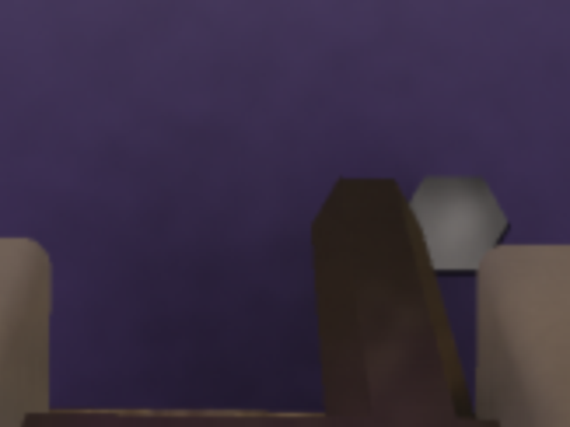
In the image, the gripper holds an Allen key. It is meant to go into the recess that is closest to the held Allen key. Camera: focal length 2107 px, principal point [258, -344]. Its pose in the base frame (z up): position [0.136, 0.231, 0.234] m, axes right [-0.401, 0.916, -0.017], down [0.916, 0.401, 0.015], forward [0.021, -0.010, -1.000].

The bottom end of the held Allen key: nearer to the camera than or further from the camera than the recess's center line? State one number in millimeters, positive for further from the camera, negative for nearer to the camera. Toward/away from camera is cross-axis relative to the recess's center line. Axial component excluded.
-3.9
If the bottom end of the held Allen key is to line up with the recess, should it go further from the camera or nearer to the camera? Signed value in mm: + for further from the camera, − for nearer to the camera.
3.9
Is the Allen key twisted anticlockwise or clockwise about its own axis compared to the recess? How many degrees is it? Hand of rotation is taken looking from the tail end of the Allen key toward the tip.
clockwise, 0.2°
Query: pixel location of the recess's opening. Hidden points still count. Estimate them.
[453, 226]
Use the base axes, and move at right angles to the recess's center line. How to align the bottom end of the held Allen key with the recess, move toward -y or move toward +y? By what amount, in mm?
+y, 8.6 mm
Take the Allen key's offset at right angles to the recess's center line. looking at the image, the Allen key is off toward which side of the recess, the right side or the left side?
the left side
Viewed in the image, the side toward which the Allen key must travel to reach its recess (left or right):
Right
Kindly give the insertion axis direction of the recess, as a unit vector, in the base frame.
[0.00, 0.00, -1.00]
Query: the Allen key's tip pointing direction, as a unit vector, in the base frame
[0.04, 0.00, -1.00]
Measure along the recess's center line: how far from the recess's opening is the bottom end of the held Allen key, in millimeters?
8.0 mm
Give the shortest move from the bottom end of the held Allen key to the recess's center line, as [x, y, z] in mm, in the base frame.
[-1.1, 8.6, 0.0]
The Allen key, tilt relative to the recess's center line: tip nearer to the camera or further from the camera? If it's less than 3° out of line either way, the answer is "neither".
neither
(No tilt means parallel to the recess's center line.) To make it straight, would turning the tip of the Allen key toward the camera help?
Yes
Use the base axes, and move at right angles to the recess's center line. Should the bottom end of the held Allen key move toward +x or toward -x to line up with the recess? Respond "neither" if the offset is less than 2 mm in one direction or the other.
neither
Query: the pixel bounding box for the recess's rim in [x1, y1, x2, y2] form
[399, 176, 507, 276]
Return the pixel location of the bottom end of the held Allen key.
[365, 224]
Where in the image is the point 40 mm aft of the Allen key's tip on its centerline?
[391, 369]
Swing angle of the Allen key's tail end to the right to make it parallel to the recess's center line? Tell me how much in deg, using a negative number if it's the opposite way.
-1.0
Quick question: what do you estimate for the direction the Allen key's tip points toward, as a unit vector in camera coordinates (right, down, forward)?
[0.01, 0.02, 1.00]
